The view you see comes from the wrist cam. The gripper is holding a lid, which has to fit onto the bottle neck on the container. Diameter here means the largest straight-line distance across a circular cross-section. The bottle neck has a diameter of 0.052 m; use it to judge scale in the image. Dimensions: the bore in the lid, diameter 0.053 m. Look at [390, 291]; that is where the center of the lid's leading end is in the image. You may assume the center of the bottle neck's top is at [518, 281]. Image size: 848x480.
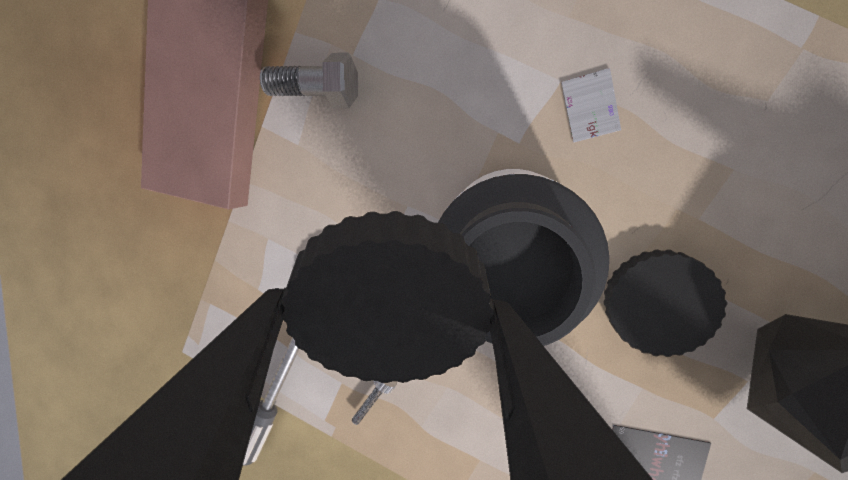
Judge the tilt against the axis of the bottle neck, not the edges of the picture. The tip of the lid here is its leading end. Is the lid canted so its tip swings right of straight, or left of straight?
Left

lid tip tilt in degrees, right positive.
-16

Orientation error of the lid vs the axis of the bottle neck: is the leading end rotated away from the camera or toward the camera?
Toward

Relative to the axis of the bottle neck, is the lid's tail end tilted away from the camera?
Yes

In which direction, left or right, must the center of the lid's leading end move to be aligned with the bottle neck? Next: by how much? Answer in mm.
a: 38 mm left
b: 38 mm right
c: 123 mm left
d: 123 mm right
b

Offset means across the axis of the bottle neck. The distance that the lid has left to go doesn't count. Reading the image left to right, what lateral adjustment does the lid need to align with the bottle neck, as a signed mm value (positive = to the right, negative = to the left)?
+38 mm

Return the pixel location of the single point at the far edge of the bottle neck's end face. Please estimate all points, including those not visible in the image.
[497, 344]

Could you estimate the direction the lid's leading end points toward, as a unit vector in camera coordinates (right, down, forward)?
[-0.02, -0.61, 0.79]

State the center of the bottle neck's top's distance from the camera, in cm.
14.9 cm

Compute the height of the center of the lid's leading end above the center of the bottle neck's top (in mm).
29 mm

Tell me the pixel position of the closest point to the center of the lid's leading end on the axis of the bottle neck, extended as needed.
[522, 311]

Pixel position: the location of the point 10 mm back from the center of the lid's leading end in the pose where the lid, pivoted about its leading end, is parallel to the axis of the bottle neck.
[381, 302]

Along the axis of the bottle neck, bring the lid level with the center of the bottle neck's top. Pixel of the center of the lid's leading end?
[410, 266]
